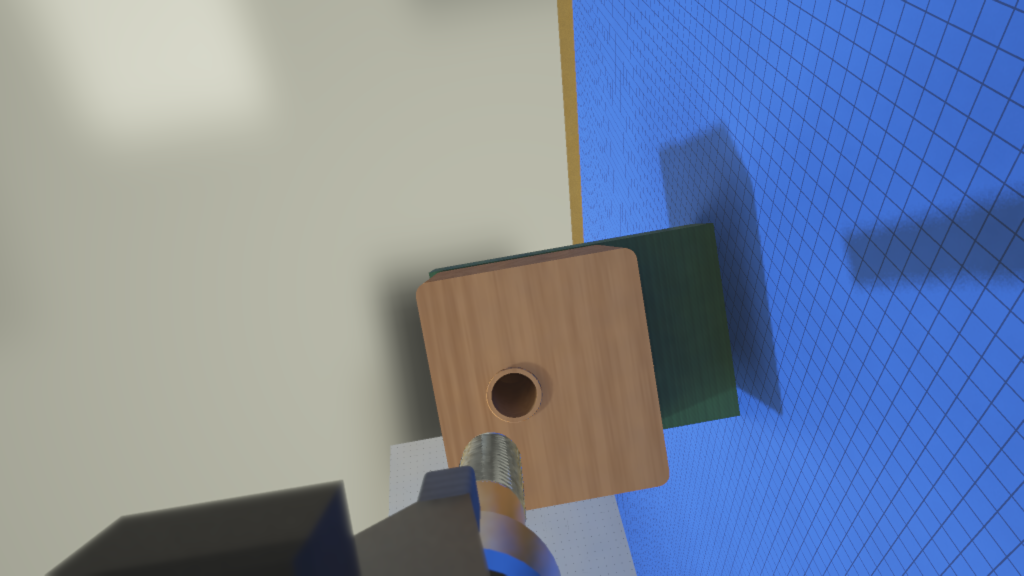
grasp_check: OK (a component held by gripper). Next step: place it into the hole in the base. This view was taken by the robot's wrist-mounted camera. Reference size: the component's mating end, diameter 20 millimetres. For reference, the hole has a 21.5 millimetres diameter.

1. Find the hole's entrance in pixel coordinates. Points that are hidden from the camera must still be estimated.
x=514, y=395

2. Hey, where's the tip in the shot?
x=491, y=461

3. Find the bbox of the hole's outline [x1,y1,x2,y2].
[491, 372, 537, 417]

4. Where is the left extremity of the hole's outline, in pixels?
x=491, y=396

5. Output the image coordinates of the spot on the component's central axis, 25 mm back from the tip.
x=488, y=483

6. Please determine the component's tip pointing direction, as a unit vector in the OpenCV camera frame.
[0.00, 0.03, 1.00]

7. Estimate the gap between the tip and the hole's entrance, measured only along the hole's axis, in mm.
82.9

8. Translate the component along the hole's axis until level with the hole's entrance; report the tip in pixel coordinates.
x=491, y=393

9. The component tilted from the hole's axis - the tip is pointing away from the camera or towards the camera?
Away

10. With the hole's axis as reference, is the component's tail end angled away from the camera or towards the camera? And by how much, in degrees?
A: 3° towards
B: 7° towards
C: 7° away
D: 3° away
B

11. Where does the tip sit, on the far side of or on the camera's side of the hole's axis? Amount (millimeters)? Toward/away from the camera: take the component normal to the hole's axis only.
1.6 mm to the camera's side

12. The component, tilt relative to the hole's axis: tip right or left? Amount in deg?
1° right
